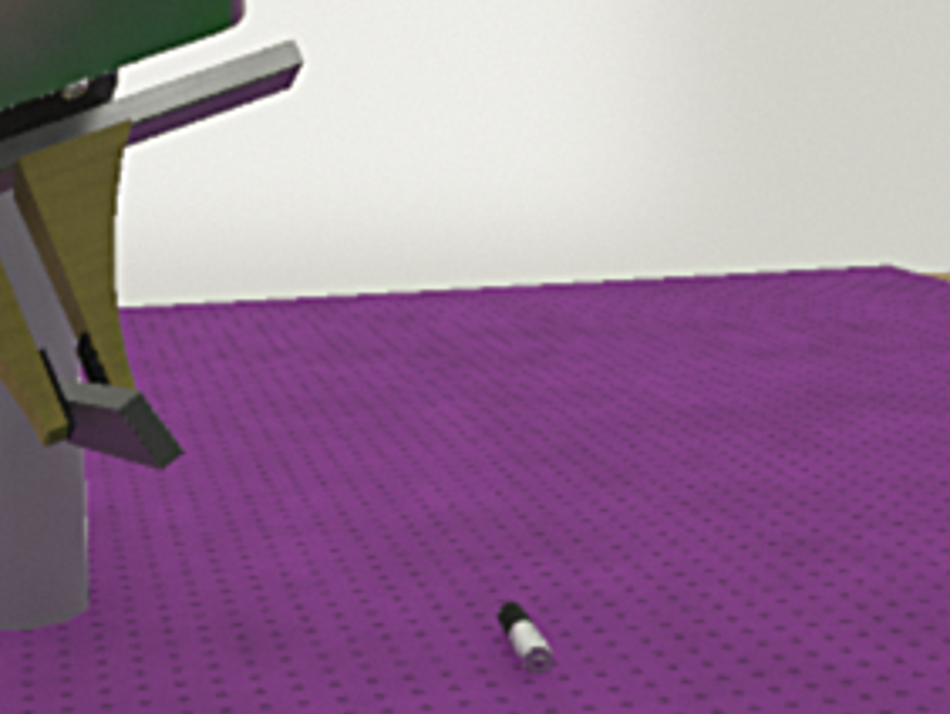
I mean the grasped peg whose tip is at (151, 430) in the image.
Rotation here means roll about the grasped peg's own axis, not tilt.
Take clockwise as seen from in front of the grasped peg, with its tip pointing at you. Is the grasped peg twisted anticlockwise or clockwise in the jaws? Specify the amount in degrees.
anticlockwise, 16 degrees

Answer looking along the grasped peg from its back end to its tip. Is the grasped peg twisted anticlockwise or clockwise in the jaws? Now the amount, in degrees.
clockwise, 16 degrees

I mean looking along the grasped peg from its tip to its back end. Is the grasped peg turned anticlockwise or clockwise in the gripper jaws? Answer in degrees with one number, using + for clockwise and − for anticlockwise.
-16
